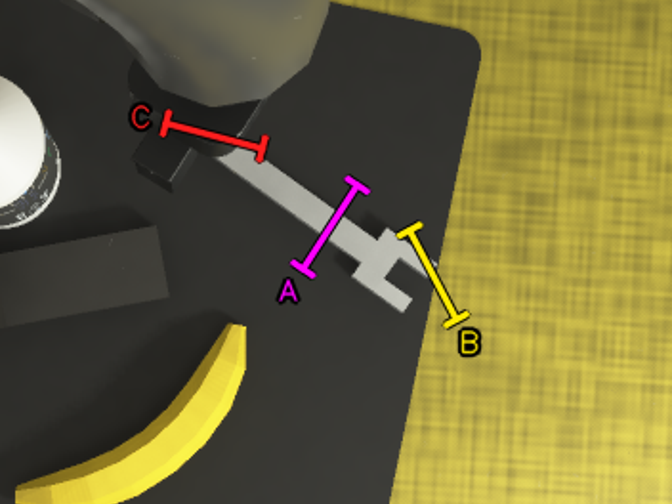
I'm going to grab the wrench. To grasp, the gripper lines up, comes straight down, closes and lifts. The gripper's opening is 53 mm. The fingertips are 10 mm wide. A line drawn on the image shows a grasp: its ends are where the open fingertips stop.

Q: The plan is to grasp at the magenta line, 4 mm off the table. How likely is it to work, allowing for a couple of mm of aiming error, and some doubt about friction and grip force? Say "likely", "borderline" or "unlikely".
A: likely
